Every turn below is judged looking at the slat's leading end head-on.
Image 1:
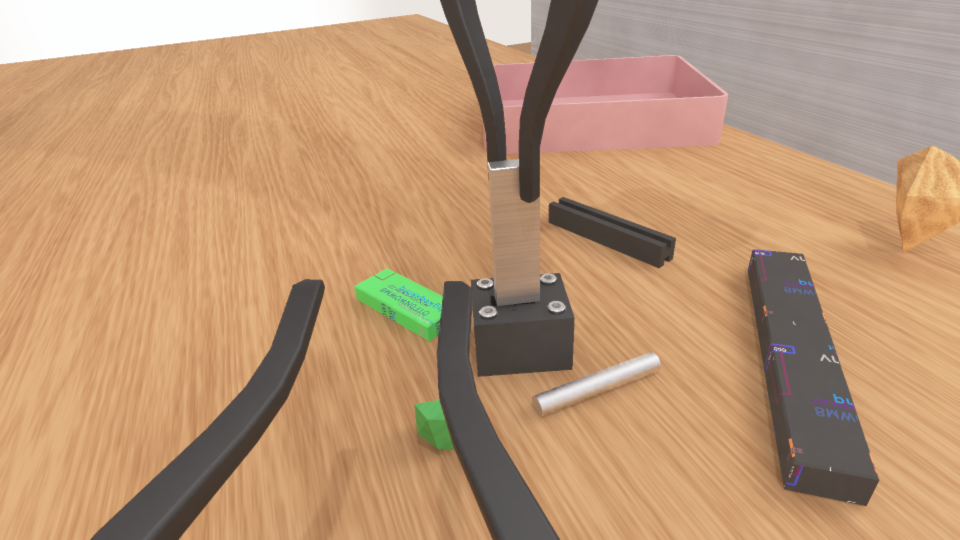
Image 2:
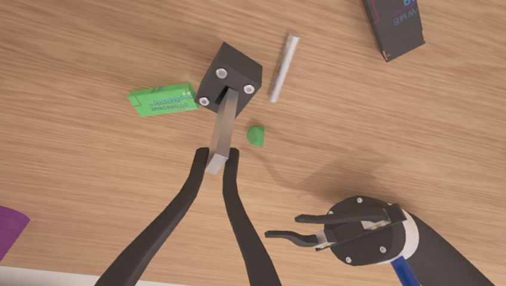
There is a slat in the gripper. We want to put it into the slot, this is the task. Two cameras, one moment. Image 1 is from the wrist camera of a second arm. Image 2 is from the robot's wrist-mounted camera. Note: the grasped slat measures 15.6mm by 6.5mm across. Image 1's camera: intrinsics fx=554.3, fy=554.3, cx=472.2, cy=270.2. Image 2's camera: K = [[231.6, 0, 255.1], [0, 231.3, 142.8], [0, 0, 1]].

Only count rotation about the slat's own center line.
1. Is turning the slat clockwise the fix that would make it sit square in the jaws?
Yes

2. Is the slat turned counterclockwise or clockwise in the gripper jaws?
Counterclockwise
